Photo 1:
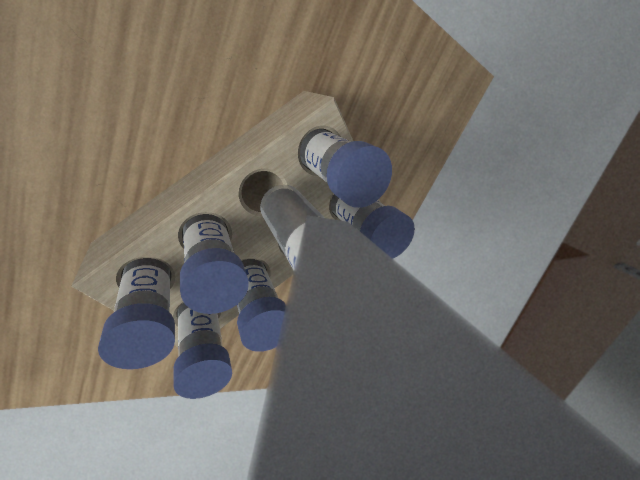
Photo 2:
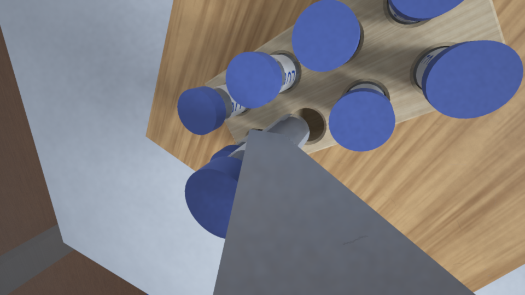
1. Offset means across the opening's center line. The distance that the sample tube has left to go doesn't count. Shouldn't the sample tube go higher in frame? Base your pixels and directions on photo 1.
Yes

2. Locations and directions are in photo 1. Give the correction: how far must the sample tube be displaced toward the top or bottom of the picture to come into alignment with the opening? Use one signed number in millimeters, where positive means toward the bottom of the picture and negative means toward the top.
-1.1 mm

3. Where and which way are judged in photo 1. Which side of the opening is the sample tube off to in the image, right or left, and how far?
Right, 5.3 mm

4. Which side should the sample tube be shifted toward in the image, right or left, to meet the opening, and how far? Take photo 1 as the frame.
Left, 5.3 mm
